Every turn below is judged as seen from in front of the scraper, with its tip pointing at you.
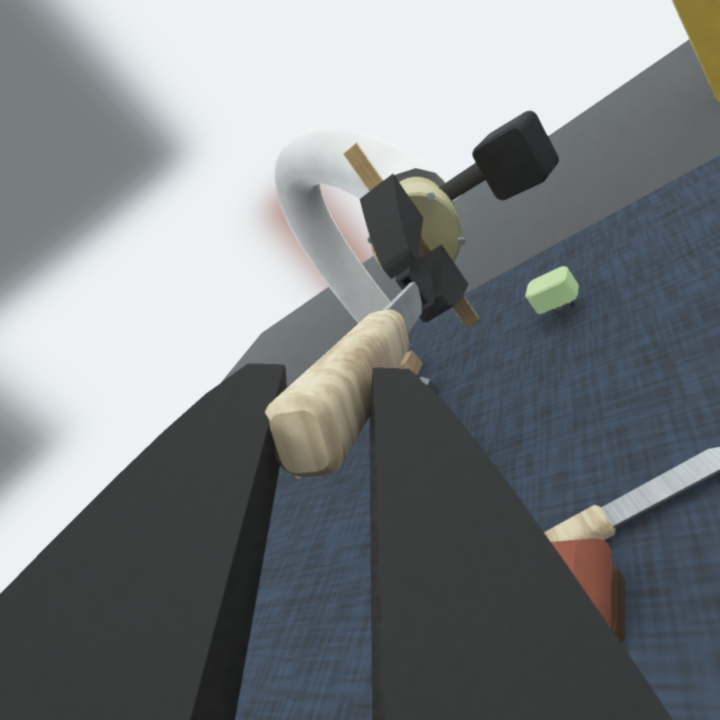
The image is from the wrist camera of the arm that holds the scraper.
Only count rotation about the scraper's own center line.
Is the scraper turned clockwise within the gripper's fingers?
yes
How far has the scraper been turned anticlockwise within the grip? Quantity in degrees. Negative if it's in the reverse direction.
-16.7
